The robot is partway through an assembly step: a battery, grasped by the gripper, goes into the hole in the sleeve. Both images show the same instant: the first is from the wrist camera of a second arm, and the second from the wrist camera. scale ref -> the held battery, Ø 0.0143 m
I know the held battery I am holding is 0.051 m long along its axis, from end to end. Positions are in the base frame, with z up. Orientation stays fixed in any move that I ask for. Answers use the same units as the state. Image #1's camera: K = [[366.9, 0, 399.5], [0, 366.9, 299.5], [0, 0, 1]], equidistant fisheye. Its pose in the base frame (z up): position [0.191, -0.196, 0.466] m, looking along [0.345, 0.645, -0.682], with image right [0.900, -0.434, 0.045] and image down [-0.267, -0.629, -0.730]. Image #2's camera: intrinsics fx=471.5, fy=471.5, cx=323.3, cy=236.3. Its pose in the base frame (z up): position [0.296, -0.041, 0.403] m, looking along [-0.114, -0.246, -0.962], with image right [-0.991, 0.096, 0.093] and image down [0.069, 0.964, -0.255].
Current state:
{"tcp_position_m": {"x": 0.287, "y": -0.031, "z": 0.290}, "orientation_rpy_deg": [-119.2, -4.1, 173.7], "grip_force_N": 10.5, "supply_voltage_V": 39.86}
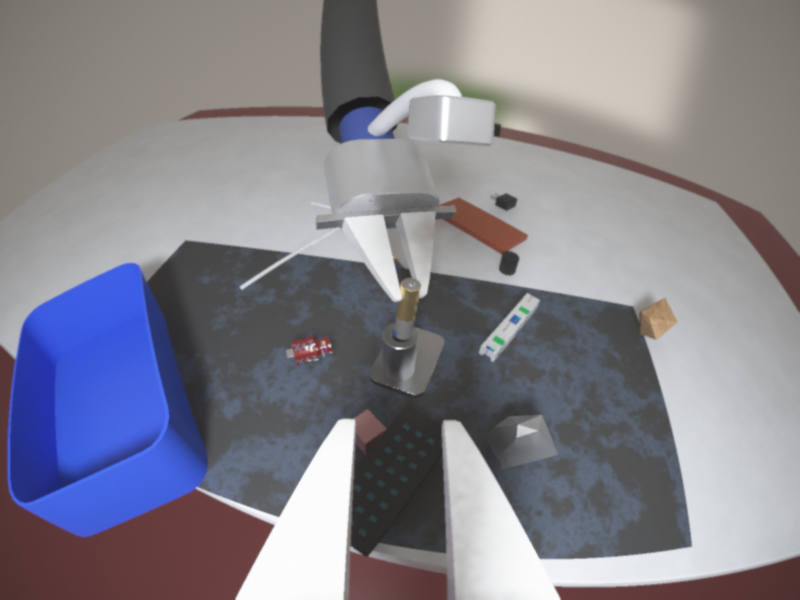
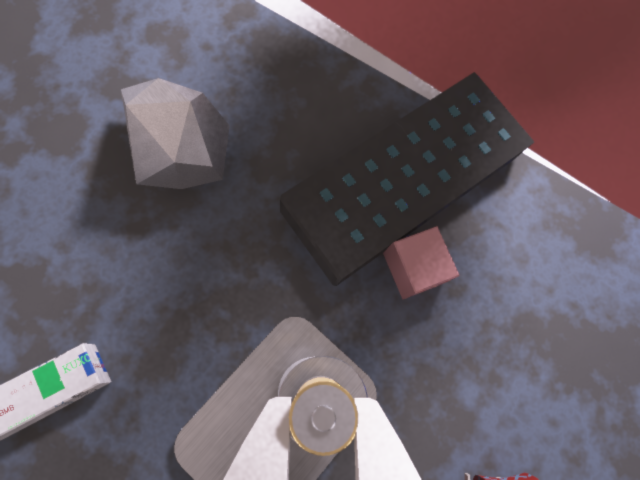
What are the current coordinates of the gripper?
{"x": 0.287, "y": -0.031, "z": 0.290}
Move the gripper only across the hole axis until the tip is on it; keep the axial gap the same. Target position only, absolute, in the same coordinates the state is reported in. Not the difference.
{"x": 0.286, "y": -0.030, "z": 0.290}
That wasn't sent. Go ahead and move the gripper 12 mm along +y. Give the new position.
{"x": 0.287, "y": -0.019, "z": 0.290}
